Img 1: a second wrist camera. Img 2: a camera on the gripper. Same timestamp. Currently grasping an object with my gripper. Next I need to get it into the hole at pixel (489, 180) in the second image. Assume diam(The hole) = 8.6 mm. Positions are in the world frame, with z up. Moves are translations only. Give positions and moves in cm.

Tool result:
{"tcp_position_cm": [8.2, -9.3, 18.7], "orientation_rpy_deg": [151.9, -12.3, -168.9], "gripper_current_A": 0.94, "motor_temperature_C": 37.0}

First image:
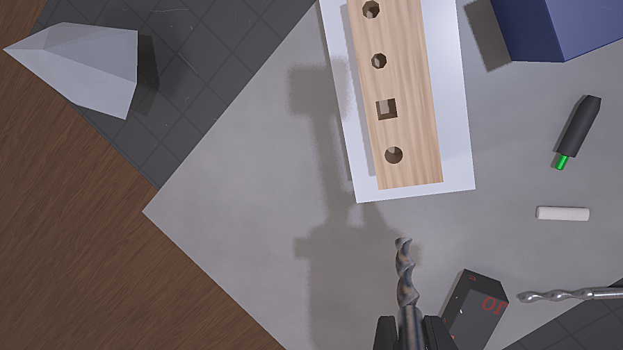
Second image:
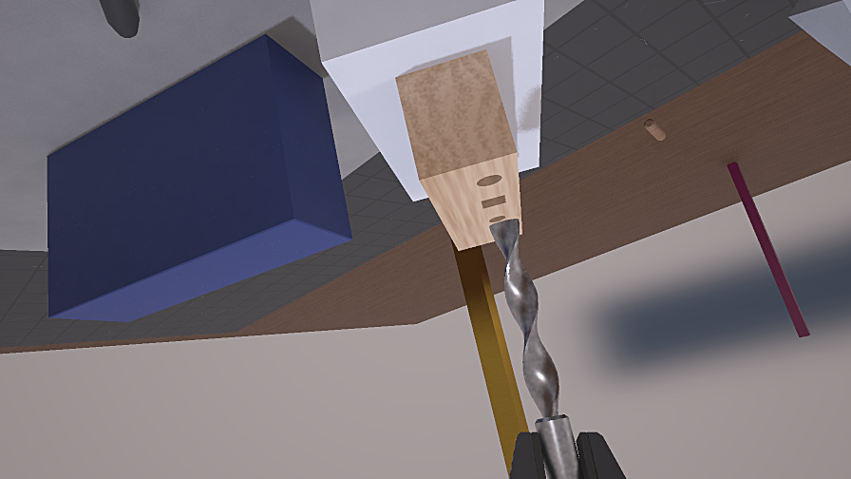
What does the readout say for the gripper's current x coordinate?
8.2 cm
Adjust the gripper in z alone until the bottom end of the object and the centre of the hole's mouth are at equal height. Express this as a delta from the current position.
[0.0, 0.0, -2.5]
